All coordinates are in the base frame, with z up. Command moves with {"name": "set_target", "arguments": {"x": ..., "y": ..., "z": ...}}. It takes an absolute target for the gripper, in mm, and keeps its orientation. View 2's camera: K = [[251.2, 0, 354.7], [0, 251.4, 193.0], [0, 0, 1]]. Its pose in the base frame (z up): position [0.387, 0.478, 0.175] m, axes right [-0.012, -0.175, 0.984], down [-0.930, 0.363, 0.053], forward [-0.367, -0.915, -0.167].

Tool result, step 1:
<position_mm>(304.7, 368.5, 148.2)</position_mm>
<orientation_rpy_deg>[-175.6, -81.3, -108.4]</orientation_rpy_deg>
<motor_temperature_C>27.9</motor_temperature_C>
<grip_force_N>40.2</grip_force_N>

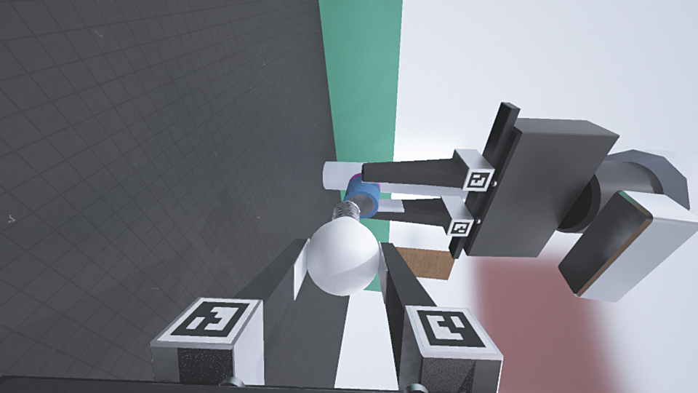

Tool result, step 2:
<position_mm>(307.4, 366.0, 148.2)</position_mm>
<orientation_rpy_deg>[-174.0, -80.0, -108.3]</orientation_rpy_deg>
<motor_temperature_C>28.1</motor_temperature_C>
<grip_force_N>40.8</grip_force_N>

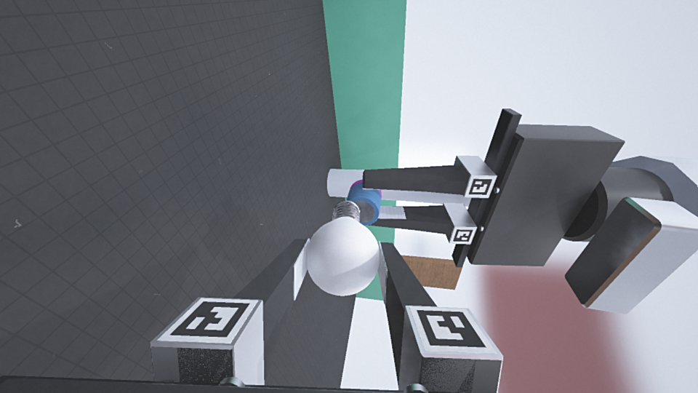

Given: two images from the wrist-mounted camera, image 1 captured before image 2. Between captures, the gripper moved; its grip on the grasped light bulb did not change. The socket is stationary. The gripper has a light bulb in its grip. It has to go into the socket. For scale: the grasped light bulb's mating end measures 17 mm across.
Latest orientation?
[-174.0, -80.0, -108.3]
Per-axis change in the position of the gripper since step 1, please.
(2.7, -2.5, 0.0)
